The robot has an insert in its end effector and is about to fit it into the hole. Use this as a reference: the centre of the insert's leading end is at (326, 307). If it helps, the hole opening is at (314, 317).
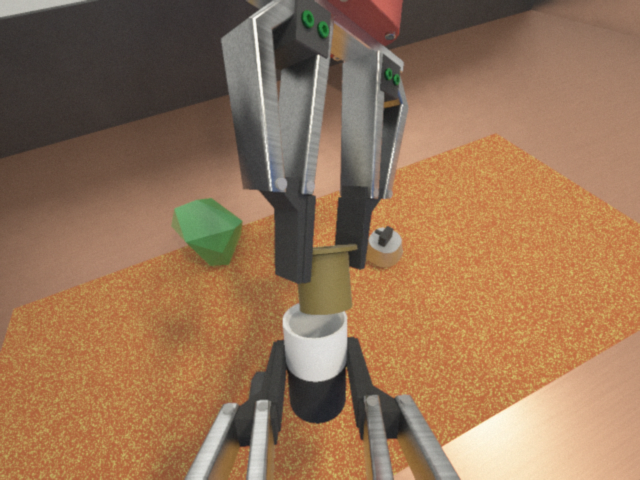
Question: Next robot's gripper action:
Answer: Swing the insert's tail end 3.2° right and 19.9° towards the camera, pivoting on its leading end. Move the insert 6.3 mm left and 3.4 mm away from the camera. Then push it straight in.
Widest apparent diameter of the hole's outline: 52 px
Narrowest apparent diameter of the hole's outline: 32 px
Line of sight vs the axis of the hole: 53.5°
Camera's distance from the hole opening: 16.0 cm
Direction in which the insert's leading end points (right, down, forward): [0.08, 1.00, 0.01]
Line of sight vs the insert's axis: 75.3°
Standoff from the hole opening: 9.1 mm
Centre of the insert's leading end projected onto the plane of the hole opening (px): (326, 321)
